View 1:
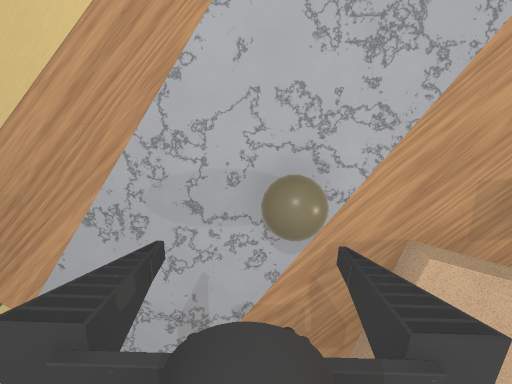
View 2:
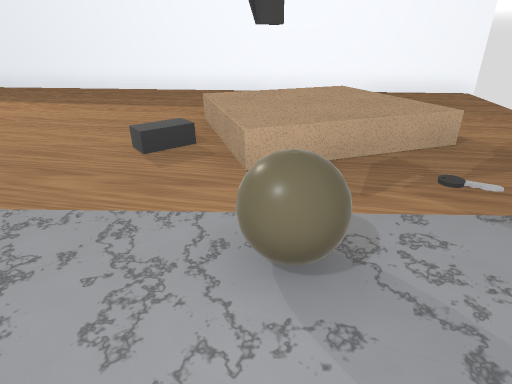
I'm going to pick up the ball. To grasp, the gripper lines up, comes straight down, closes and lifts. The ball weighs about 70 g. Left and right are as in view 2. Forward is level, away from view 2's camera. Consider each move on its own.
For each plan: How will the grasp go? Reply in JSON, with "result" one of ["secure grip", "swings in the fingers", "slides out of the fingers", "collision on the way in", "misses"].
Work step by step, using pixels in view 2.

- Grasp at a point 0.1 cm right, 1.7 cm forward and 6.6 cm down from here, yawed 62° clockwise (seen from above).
Open fingertips: (286, 237) and (364, 151)
Their height above the table: 5.1 cm
Way in: clear.
The fingers overlap it by 0.4 cm from their tips.
They meet a corner or a slope.
That's too steep for friction to hold.
Answer: {"result": "slides out of the fingers"}

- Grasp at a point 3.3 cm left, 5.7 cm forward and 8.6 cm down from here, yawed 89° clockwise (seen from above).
Open fingertips: (176, 210) and (327, 169)
Their height above the table: 3.1 cm
Way in: clear.
The fingers overlap it by 1.9 cm from their tips.
They meet a corner or a slope.
That's too steep for friction to hold.
Answer: {"result": "slides out of the fingers"}

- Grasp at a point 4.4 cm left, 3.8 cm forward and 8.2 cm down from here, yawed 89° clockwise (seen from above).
Open fingertips: (140, 224) and (315, 175)
Their height above the table: 3.5 cm
Way in: clear.
The fingers overlap it by 2.3 cm from their tips.
They meet a corner or a slope.
That's too steep for friction to hold.
Answer: {"result": "slides out of the fingers"}

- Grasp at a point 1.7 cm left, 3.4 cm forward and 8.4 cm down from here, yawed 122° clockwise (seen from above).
Open fingertips: (192, 202) and (393, 201)
Their height above the table: 3.3 cm
Way in: clear.
The fingers overlap it by 2.8 cm from their tips.
Width at the pads: 5.9 cm
Once gripped, the pads press on it about 10° from head-on.
Weight: about 70 g
Center of mass: (292, 206), 0.0 cm horizontally from the middle of where it's gripped
The pads can hold that.
Answer: {"result": "secure grip"}

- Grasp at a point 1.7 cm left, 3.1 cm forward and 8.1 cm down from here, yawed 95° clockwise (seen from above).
Open fingertips: (192, 222) and (370, 179)
Their height above the table: 3.6 cm
Way in: clear.
The fingers overlap it by 2.4 cm from their tips.
Width at the pads: 5.8 cm
Once gripped, the pads press on it about 10° from head-on.
Weight: about 70 g
Center of mass: (292, 206), 0.2 cm horizontally from the middle of where it's gripped
The pads can hold that.
Answer: {"result": "secure grip"}

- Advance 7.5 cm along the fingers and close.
Open fingertips: (271, 178) and (474, 293)
Their height above the table: 4.2 cm
Way in: a finger hits the ball at (278, 152).
Answer: {"result": "collision on the way in"}
